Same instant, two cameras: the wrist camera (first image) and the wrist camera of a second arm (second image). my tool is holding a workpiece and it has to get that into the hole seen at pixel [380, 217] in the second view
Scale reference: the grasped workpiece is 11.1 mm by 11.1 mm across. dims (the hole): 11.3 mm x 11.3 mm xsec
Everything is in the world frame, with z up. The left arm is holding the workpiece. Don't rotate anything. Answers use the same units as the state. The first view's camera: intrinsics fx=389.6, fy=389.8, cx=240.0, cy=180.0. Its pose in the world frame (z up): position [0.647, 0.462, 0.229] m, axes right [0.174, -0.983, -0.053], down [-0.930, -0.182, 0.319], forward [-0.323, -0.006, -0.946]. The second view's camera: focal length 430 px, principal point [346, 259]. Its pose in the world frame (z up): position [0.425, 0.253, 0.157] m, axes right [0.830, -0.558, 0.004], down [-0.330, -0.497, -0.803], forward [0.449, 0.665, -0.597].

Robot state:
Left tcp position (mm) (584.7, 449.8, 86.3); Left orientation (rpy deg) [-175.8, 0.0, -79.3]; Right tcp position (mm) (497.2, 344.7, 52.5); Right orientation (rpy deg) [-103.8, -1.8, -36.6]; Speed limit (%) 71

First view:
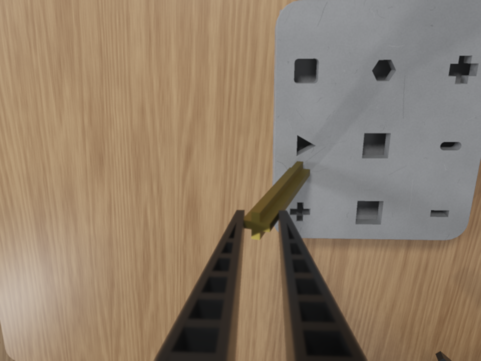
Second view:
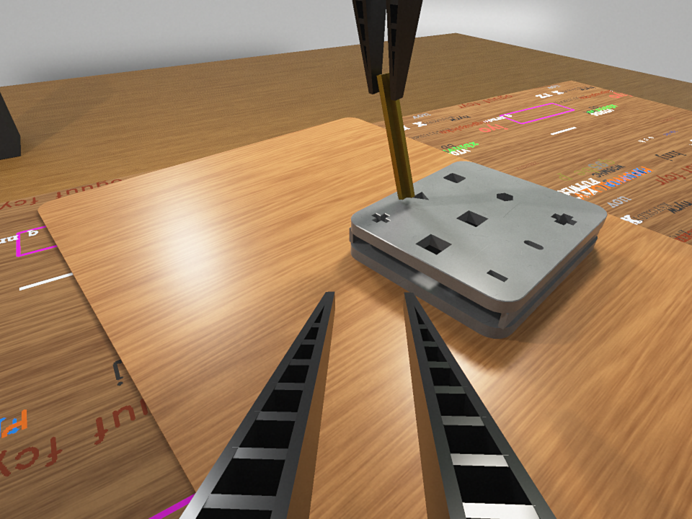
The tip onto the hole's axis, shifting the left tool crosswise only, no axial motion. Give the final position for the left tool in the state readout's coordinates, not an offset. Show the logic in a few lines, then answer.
Now at (584.7, 449.8, 86.3)
Move by (-24.6, -6.3, 0.0)
x: 584.7 - 24.6 = 560.1
y: 449.8 - 6.3 = 443.5
z: 86.3 + 0.0 = 86.3
Final answer: (560.1, 443.5, 86.3)
